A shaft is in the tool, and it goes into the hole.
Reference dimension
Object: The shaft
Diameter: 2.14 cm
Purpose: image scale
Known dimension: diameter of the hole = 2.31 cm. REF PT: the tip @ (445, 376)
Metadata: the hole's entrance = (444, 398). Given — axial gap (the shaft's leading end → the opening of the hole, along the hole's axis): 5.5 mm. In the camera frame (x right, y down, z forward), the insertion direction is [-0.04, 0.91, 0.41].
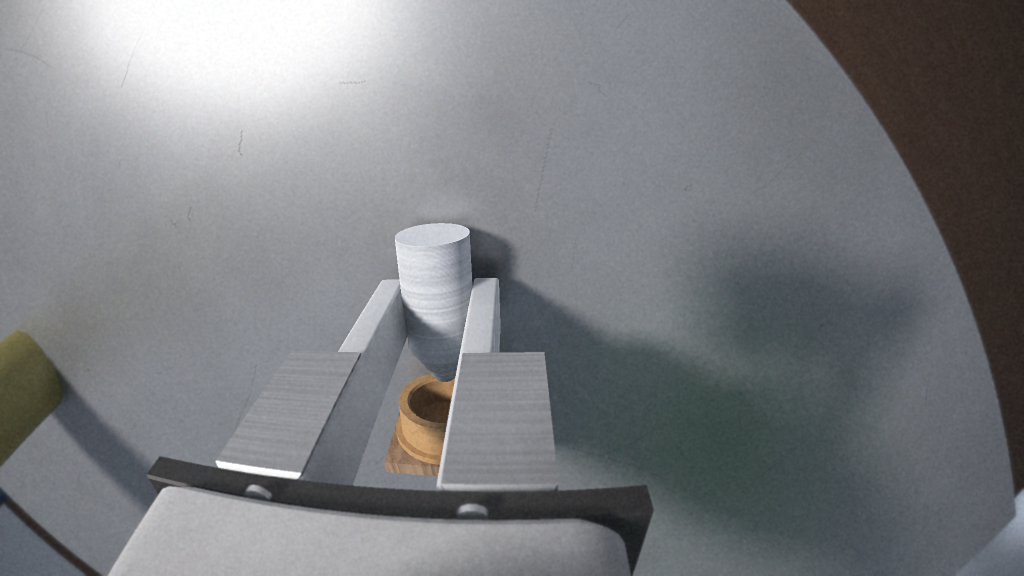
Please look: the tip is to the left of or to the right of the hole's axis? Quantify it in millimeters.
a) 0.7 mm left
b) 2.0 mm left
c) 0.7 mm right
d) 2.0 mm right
c
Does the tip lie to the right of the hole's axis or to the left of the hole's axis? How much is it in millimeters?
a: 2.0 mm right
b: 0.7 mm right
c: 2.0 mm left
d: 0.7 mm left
b
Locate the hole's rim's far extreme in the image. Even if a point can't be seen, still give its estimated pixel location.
(443, 378)
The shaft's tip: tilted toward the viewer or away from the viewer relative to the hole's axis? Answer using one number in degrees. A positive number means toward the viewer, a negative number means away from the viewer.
1
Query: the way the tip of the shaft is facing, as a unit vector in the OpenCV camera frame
[0.02, 0.91, 0.41]
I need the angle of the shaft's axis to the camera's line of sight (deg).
55 degrees
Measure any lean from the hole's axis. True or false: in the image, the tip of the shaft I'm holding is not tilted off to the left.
True
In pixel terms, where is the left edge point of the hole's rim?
(409, 399)
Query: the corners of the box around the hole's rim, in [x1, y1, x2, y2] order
[409, 378, 479, 421]
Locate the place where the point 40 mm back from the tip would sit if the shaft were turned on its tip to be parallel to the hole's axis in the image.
(441, 262)
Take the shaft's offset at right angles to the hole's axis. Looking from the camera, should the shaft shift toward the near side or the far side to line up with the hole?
Near side
